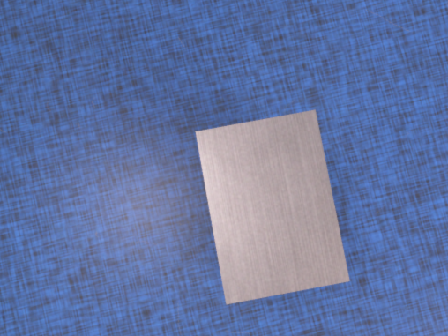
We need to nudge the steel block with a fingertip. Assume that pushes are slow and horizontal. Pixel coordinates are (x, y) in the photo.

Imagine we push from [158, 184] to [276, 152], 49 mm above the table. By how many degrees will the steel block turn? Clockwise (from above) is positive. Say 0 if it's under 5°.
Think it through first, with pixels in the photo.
In the photo, it goes mostly right.
The center of mass is at [269, 211].
The push's line passes above the center of mass.
Pushing right, above the center of mass, turns it clockwise.
Answer: 36
